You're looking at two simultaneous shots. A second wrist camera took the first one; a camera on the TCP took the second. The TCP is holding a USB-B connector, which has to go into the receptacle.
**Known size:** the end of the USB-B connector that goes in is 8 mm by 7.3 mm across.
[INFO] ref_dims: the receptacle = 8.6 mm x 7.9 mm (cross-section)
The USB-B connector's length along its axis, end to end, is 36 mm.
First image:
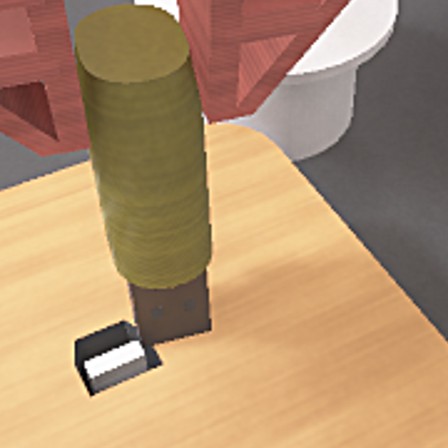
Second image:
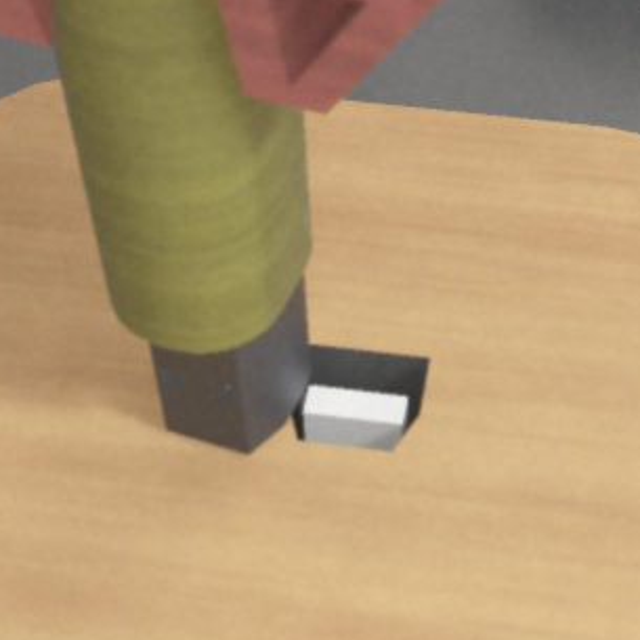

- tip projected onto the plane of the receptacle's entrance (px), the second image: (232, 403)
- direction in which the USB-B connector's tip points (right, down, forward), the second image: [-0.01, 0.64, 0.77]
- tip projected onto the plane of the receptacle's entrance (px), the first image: (169, 317)
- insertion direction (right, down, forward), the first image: [-0.01, 0.64, 0.77]

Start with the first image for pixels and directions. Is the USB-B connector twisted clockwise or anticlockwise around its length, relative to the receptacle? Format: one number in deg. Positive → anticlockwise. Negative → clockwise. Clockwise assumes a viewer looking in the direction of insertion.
-11

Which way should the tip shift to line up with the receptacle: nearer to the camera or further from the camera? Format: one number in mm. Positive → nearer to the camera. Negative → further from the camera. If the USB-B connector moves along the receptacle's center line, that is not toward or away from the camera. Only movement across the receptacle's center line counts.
3.7

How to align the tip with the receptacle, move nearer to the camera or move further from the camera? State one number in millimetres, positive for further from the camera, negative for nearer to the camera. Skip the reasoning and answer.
-3.7
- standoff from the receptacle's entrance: 0.1 mm
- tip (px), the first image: (169, 316)
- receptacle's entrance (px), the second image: (355, 396)

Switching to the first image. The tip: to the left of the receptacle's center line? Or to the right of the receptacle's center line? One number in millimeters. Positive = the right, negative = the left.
6.9
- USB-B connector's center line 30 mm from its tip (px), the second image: (177, 17)
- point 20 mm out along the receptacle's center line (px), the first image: (83, 227)
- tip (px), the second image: (231, 402)
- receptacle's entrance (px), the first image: (113, 354)

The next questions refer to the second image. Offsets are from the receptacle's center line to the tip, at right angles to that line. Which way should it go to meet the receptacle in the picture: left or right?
Right

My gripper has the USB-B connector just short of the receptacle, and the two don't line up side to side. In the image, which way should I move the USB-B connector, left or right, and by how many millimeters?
Right, 7.8 mm
